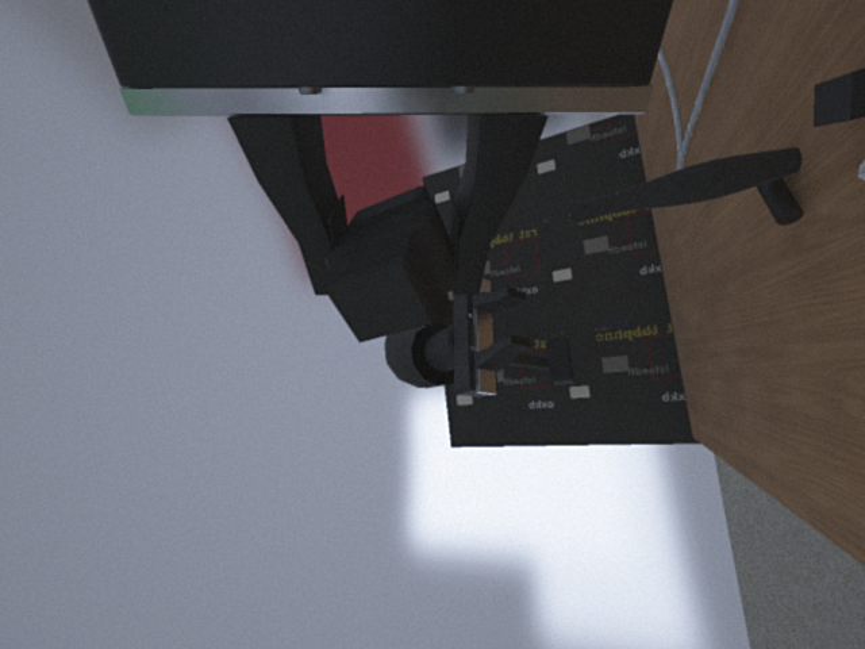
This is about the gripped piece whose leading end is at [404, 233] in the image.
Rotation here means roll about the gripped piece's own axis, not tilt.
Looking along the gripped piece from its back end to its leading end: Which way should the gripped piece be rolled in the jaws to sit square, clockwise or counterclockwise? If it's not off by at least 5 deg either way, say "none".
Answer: clockwise
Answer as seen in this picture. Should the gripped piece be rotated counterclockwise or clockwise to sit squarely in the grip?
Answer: clockwise
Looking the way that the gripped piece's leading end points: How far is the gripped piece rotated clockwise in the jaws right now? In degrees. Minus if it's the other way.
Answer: -23
